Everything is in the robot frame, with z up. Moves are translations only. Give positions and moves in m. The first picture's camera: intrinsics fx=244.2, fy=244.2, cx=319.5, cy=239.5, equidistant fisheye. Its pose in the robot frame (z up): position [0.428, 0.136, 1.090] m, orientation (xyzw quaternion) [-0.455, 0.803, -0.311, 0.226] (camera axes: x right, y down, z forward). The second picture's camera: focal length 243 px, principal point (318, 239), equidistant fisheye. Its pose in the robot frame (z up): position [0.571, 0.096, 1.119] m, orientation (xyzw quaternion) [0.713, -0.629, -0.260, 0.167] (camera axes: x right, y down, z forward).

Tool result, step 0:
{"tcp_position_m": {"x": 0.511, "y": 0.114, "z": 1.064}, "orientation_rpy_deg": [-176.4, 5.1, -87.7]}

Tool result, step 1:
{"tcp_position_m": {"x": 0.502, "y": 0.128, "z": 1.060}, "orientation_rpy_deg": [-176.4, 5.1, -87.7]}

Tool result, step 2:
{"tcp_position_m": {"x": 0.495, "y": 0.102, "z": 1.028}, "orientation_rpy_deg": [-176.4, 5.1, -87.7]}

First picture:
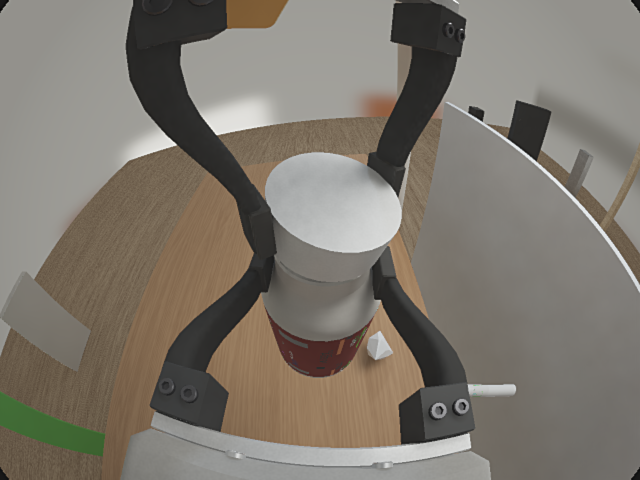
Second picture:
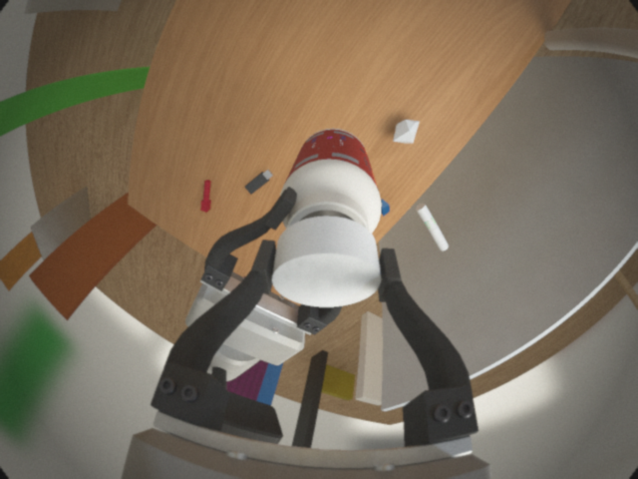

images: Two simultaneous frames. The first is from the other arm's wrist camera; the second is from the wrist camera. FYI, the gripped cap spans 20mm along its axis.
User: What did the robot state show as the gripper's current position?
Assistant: {"x": 0.495, "y": 0.102, "z": 1.028}
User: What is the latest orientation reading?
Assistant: [-176.4, 5.1, -87.7]
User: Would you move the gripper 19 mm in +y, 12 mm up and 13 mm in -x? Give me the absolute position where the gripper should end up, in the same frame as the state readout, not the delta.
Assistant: {"x": 0.482, "y": 0.121, "z": 1.040}
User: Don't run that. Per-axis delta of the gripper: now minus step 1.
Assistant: {"x": -0.007, "y": -0.026, "z": -0.032}
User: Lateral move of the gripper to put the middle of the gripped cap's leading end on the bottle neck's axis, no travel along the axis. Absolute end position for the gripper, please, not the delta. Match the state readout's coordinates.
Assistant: {"x": 0.495, "y": 0.102, "z": 1.028}
